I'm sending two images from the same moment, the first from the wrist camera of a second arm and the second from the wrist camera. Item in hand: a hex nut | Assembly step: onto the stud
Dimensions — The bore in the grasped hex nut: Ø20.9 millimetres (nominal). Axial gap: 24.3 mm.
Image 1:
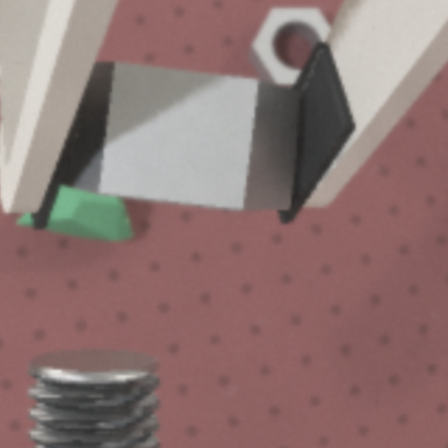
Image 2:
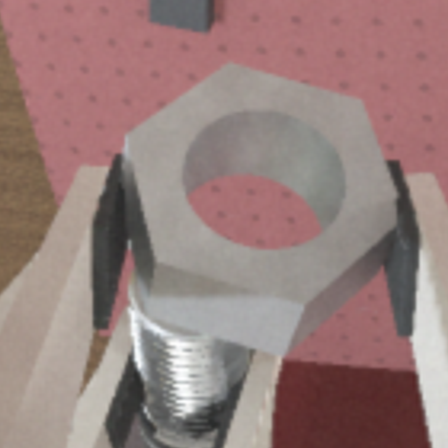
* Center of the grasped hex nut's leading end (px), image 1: (162, 195)
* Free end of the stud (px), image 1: (94, 359)
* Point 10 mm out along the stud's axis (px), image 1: (94, 292)
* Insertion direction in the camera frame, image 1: [0.00, 1.00, -0.06]
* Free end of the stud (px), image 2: (190, 285)
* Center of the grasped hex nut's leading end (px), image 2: (247, 238)
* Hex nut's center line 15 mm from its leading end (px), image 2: (262, 185)
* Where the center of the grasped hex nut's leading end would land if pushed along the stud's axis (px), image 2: (245, 318)
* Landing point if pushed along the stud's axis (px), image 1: (161, 364)
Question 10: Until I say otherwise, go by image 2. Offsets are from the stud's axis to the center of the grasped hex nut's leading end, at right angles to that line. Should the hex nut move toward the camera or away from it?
away
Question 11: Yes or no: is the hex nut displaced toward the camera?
Yes
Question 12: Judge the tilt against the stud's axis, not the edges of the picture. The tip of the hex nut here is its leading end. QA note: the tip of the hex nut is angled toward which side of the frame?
Left
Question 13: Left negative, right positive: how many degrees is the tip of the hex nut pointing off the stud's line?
-6°
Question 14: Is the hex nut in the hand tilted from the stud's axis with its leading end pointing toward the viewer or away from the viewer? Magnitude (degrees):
Away, 4°
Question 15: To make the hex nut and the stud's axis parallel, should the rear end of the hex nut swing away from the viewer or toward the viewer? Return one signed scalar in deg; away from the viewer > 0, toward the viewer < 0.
4
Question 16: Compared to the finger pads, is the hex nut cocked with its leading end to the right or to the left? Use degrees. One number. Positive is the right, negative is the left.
-6
